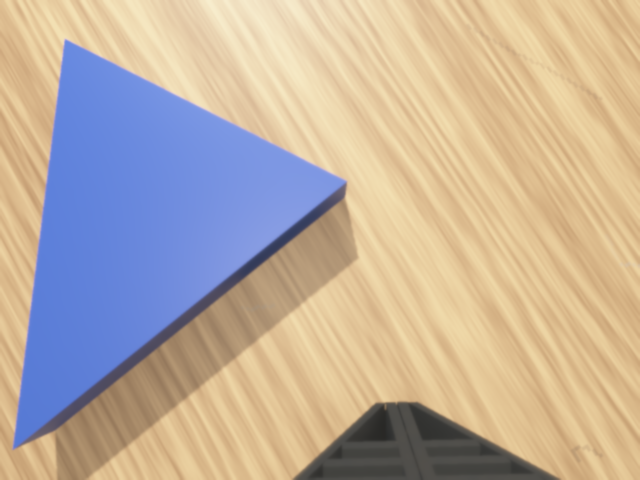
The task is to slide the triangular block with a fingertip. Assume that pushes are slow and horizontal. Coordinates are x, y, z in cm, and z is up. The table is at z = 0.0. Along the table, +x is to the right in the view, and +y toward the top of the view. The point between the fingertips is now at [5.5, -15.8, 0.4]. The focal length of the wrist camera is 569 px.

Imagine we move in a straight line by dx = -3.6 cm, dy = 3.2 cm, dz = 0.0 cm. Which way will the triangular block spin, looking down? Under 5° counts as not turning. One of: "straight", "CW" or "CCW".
straight

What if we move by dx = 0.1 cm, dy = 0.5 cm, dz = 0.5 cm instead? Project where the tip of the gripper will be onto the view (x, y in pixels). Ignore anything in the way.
[405, 422]

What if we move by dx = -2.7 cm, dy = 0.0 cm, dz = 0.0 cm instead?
[237, 444]

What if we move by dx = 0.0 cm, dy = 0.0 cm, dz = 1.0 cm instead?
[404, 461]
